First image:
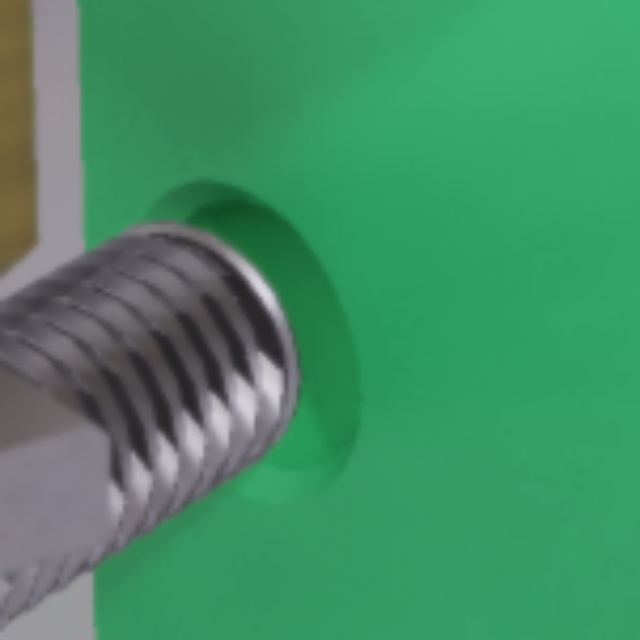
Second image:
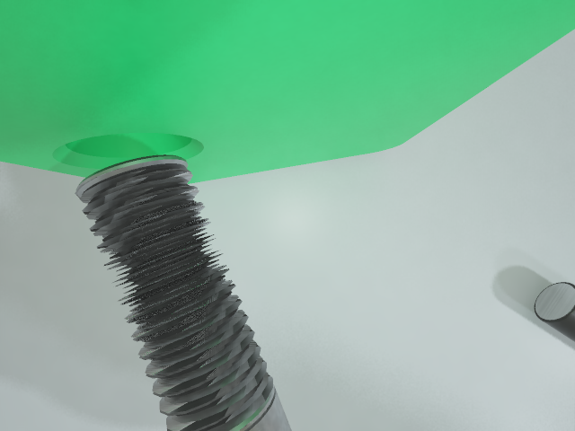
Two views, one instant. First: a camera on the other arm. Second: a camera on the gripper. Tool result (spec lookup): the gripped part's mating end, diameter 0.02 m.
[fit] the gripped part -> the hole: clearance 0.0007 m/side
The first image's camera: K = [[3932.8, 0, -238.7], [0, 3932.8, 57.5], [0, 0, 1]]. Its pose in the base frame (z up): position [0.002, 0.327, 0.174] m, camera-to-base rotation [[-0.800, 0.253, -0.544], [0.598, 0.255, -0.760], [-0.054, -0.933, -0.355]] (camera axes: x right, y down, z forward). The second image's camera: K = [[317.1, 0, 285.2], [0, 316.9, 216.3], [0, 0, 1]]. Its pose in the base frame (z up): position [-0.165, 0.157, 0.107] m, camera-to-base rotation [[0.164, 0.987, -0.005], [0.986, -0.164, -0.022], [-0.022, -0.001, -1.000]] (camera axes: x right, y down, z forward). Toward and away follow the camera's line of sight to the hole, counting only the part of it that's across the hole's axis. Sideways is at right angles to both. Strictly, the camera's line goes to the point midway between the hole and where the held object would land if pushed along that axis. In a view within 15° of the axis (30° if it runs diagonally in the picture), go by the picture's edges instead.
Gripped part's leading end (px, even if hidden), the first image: (198, 340)
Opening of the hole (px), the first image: (240, 343)
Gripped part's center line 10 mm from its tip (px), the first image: (118, 389)
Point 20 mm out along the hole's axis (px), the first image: (37, 424)
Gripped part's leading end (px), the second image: (134, 175)
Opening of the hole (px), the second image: (135, 153)
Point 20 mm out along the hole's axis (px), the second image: (152, 258)
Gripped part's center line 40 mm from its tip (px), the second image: (213, 378)
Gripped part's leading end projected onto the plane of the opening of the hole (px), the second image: (130, 152)
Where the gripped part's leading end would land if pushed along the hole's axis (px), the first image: (240, 324)

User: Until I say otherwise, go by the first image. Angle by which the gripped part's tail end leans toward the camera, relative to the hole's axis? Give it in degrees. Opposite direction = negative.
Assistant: 10

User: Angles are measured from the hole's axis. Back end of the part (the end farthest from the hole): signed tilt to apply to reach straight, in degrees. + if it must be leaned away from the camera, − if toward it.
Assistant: 10°

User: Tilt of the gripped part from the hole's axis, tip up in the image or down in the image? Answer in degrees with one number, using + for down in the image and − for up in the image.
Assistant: -7

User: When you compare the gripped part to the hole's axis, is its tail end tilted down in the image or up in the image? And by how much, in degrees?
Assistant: Down, 7 degrees

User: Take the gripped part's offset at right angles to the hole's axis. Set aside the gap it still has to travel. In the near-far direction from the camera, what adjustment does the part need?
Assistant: Move it farther from the camera.

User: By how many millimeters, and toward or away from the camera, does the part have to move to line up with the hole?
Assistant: 0.8 mm away from the camera.

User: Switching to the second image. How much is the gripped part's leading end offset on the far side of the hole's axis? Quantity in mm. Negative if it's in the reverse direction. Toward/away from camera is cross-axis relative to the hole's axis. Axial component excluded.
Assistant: -1.4

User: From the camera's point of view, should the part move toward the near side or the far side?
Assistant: Toward the far side.
